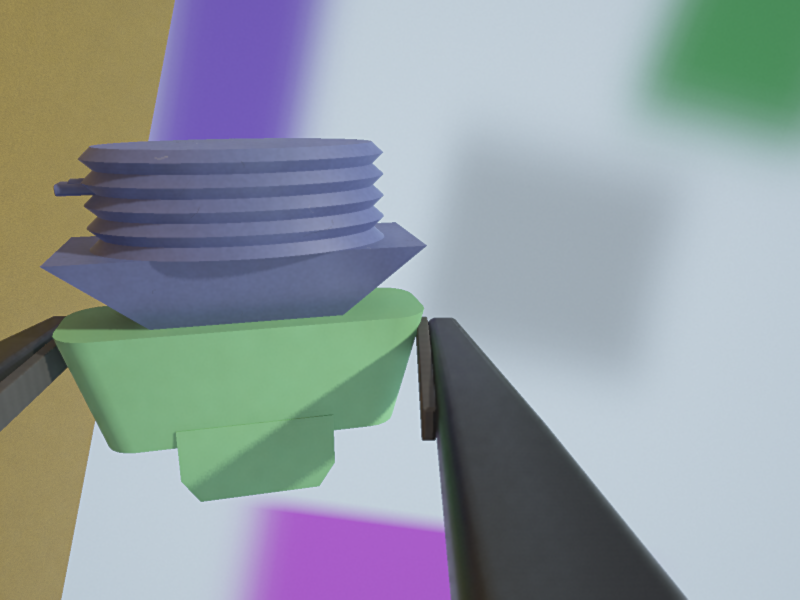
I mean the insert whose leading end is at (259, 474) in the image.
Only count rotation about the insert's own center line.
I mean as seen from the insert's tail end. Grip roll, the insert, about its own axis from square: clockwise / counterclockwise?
Counterclockwise
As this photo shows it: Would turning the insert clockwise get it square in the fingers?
Yes
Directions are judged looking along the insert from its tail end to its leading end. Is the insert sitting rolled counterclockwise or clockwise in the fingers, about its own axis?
Counterclockwise
